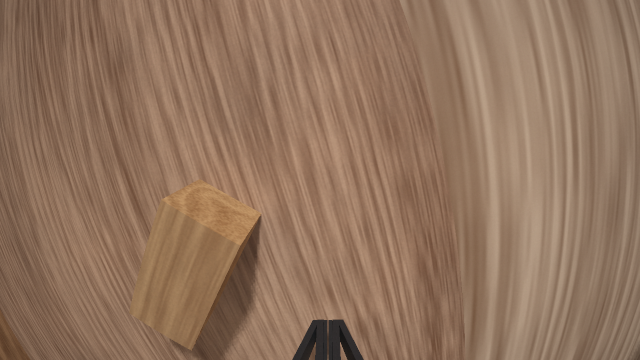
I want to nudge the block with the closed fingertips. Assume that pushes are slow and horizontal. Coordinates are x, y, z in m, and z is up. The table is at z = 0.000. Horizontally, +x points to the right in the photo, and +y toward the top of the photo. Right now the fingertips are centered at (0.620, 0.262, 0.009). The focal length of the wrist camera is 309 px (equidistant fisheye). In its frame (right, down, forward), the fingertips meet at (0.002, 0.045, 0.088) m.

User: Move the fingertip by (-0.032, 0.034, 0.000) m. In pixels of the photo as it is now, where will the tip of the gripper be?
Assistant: (212, 221)

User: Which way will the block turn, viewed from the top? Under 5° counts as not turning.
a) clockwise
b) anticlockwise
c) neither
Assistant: b
